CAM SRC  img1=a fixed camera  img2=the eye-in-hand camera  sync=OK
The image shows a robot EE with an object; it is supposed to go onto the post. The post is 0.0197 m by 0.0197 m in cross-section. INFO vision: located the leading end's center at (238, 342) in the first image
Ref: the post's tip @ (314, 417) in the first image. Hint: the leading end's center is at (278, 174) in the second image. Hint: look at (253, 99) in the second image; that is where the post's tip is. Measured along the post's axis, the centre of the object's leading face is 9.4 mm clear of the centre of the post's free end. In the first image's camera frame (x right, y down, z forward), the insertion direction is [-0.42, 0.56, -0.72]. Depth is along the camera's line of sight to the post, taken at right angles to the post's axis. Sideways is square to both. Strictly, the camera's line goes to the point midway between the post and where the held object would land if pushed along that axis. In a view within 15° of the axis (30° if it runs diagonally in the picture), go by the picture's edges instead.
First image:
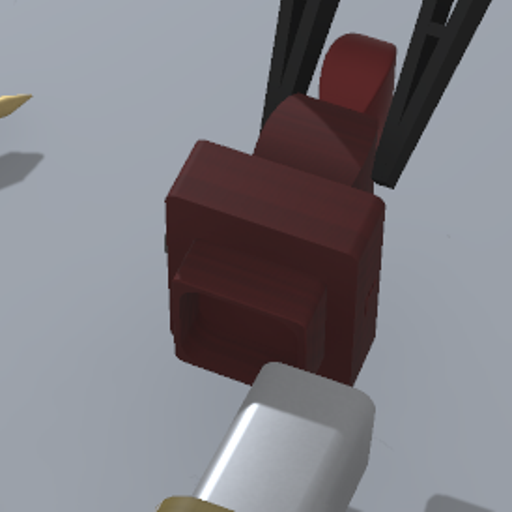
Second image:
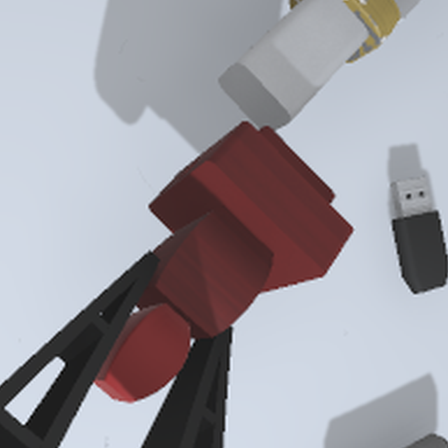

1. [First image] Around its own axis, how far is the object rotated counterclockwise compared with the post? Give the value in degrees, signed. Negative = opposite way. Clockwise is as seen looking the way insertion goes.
+1
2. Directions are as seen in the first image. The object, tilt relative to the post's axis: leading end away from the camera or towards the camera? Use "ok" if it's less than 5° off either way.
away
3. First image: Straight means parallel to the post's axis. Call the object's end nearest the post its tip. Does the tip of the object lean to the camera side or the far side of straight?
It leans to the far side, by 11°.
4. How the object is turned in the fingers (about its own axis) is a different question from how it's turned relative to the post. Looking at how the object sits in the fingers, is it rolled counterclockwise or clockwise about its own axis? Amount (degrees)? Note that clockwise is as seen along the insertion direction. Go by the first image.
counterclockwise, 1°
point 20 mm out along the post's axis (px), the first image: (355, 338)
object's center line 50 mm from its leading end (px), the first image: (343, 130)
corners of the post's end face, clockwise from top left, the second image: (215, 81), (239, 59), (295, 119), (265, 135)
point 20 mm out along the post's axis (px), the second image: (200, 154)
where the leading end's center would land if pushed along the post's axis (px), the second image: (301, 148)
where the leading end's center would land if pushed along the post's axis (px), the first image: (216, 380)
